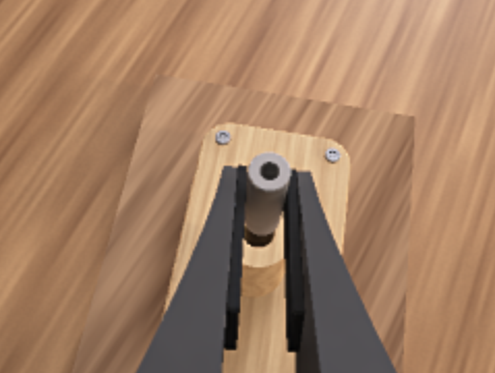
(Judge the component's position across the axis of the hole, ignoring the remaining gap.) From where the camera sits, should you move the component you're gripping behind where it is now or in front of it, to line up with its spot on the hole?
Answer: Behind

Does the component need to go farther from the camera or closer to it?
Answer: Farther from the camera, by 6 mm.

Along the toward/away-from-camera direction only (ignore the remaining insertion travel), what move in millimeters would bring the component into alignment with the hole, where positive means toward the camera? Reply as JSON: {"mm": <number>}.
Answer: {"mm": -6}
